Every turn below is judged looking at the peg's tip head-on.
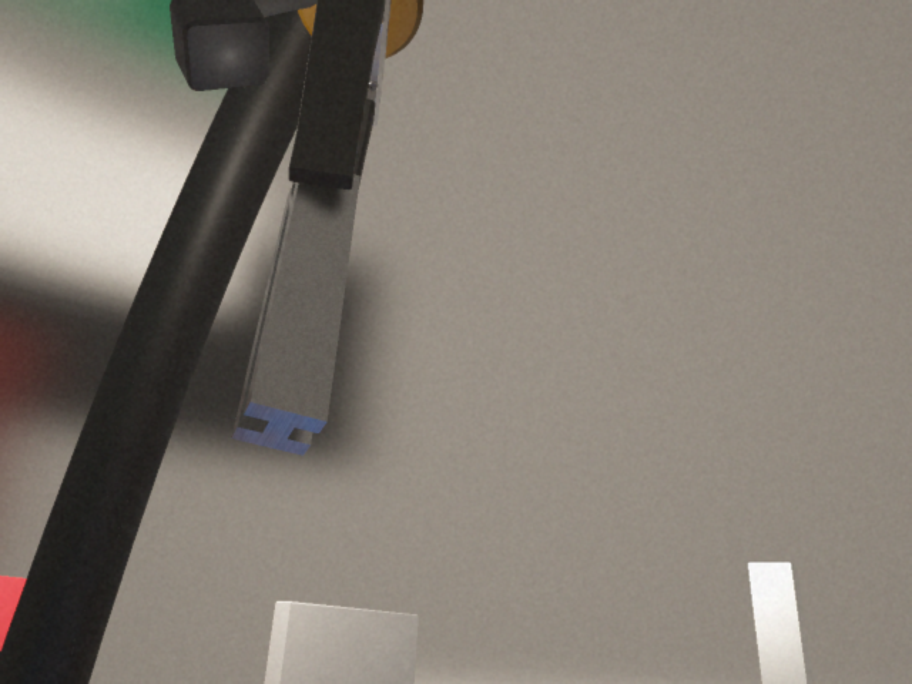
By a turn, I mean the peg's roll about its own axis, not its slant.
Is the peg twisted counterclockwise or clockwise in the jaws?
Clockwise
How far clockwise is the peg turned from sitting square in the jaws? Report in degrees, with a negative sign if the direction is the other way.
17
